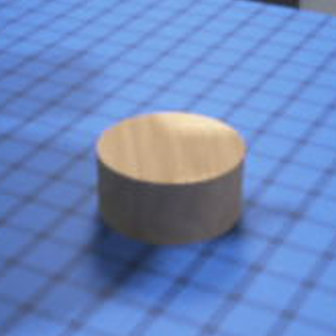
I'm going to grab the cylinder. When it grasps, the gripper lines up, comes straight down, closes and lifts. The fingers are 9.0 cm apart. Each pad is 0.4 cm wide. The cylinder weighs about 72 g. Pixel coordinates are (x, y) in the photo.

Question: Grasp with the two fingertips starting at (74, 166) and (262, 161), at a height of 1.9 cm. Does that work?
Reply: Yes.
